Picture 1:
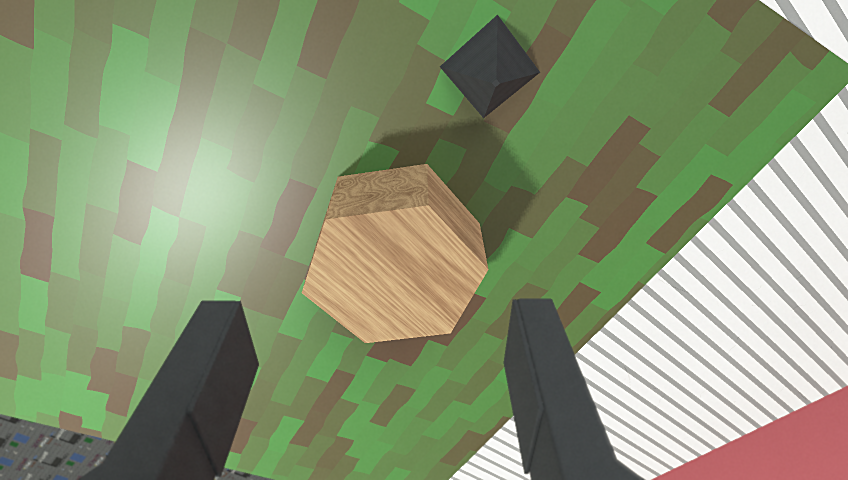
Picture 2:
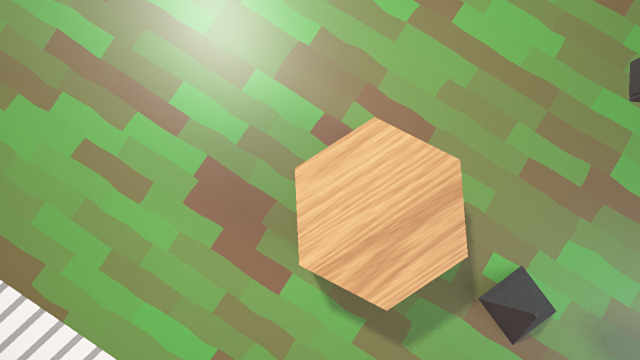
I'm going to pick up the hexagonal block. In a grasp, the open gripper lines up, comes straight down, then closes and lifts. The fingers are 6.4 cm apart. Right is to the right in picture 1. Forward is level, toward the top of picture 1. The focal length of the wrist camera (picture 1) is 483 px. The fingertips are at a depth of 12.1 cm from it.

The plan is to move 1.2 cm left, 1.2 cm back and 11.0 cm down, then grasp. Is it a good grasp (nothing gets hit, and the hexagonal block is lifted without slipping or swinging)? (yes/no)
no
